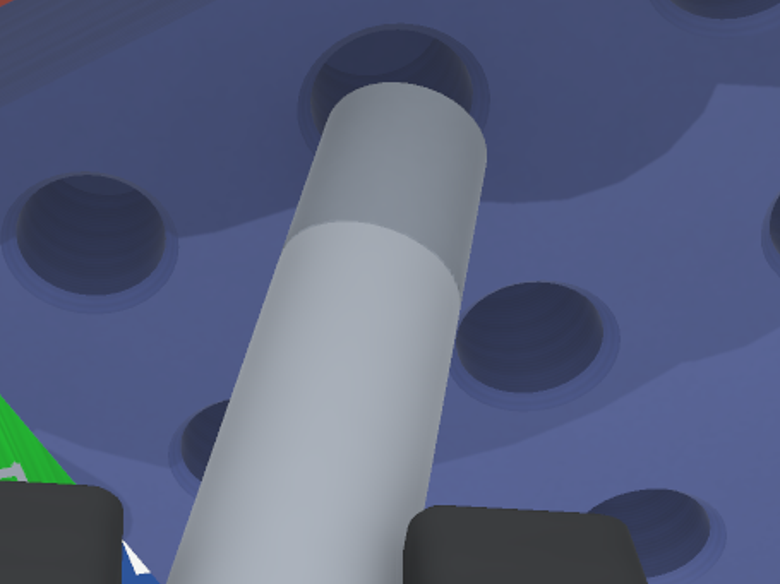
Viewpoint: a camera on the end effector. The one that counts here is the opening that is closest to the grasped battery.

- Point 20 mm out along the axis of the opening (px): (441, 308)
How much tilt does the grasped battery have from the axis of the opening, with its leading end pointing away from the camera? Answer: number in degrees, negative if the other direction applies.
-4
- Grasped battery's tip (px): (405, 142)
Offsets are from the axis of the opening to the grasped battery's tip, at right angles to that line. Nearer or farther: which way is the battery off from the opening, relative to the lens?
Farther
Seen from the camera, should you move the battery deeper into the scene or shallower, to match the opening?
Shallower
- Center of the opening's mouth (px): (393, 107)
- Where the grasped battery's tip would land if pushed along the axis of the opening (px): (399, 117)
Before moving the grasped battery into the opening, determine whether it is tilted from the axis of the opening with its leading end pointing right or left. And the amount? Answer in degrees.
Right, 18 degrees
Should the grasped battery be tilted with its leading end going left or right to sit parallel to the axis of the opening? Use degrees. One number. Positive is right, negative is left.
-18
